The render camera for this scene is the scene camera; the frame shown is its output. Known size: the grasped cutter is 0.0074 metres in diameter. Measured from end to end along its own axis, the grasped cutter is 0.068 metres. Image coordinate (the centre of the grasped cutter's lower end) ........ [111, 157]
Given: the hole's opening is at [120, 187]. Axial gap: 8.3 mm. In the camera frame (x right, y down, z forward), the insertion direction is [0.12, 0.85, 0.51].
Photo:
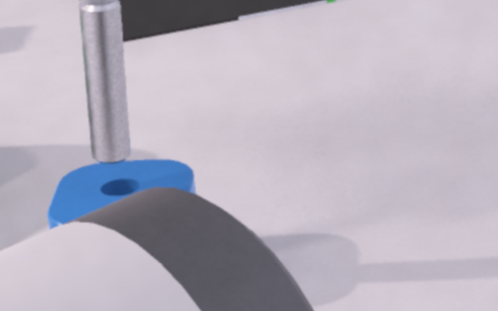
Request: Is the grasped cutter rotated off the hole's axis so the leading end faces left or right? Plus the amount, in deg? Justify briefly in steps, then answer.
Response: Leading end at [111, 157]
20 mm back along its center line: [103, 56]
If it were straight, that would be at [97, 56]
The difference has a component of 6.0 px right
At about 5.52 px/mm, that's 6.0 / 5.52 = 1.1 mm
Its top leans asin(1.1 / 20) = 3° that way, so its leading end points left
So: 3 deg left
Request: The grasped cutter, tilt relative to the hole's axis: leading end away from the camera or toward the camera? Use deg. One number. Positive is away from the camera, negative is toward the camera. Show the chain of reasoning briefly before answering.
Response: Leading end at [111, 157]
20 mm back along its center line: [103, 56]
If it were straight, that would be at [97, 56]
The difference has a component of 0.8 px toward the camera
At about 1.94 px/mm, that's 0.8 / 1.94 = 0.4 mm
Its top leans asin(0.4 / 20) = 1° that way, so its leading end points away from the camera
So: 1
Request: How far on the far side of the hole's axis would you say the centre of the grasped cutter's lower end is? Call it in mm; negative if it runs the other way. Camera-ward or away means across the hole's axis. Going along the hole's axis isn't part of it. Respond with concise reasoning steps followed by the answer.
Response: Leading end at [111, 157], hole at [120, 187]
Gap along the axis ≈ 8.3 mm
Pushed straight in, it lands at [117, 197]
Its miss has a component of 9.7 px toward the camera
Scale that way ≈ 2.18 px/mm
Offset = 9.7 / 2.18 = 4.4 mm
So: -4.4
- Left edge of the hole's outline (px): [100, 190]
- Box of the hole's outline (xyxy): [100, 178, 140, 196]
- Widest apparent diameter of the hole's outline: 40 px
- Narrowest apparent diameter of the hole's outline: 17 px
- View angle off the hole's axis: 66 deg
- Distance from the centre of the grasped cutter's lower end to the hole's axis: 4.5 mm
